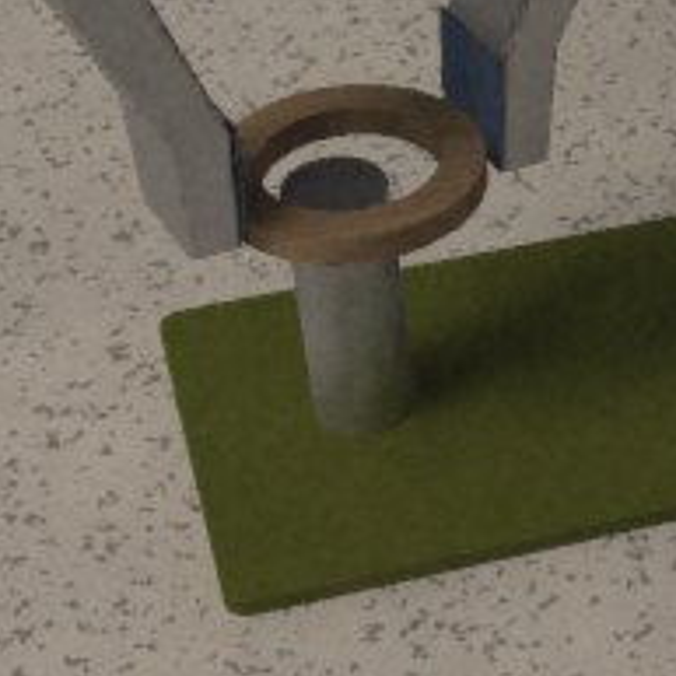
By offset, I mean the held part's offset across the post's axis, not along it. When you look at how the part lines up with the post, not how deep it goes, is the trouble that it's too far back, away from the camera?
No
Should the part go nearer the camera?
No
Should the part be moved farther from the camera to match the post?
Yes
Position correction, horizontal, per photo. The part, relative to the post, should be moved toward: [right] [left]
Left
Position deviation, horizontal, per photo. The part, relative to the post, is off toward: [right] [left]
Right
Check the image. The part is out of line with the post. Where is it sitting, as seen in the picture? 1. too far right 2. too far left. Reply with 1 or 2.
1
